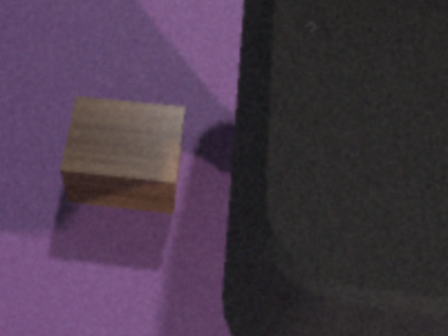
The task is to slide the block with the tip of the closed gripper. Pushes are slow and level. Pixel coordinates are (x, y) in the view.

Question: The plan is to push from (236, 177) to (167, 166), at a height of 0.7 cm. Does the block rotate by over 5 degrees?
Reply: No.
